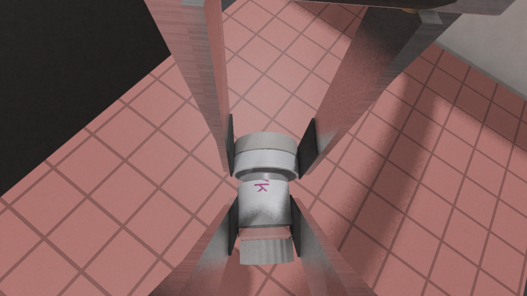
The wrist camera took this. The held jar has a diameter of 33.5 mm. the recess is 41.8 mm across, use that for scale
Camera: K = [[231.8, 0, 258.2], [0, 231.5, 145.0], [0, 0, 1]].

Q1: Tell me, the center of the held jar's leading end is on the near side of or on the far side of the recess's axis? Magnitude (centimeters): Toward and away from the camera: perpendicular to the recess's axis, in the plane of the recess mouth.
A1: Can't tell exactly from this view: probably between 1.10 cm to the near side and 0.10 cm to the far side. I'd look again from closer, or from another side.
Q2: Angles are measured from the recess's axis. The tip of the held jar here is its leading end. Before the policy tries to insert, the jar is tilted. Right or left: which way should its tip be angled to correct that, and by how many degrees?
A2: Right, 4 degrees
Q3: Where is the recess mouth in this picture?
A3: (265, 176)
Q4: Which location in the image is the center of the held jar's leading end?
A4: (262, 177)
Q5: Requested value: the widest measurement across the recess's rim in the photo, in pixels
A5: 62 px
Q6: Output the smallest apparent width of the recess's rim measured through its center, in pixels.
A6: 16 px
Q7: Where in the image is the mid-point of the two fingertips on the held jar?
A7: (264, 210)
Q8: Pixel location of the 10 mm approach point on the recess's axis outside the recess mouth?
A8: (265, 191)
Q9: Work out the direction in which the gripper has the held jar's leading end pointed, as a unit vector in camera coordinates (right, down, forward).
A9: [-0.05, -0.92, 0.39]
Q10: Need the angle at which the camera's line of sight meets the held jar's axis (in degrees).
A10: 75°
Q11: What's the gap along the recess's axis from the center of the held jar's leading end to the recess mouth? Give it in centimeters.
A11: 0.11 cm
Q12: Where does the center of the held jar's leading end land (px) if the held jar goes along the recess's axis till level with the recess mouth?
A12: (262, 175)
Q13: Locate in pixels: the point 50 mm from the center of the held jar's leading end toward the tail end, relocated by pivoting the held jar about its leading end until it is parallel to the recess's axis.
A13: (261, 260)
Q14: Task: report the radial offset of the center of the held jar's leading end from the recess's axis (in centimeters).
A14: 0.33 cm
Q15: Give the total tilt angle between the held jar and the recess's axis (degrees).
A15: 4°
